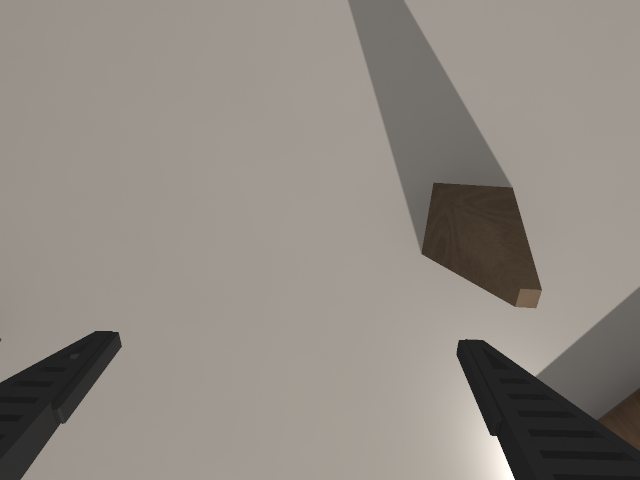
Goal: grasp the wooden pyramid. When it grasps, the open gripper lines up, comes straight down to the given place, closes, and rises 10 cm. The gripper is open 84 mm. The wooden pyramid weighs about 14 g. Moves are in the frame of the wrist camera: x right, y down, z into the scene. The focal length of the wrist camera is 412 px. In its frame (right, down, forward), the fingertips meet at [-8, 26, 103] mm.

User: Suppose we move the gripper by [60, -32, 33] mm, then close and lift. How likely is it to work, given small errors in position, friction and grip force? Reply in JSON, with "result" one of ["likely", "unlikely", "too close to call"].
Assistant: {"result": "too close to call"}

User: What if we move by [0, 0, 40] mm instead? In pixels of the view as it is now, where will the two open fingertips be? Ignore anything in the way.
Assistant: [176, 311] and [418, 316]

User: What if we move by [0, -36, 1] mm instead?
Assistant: [123, 196] and [455, 201]
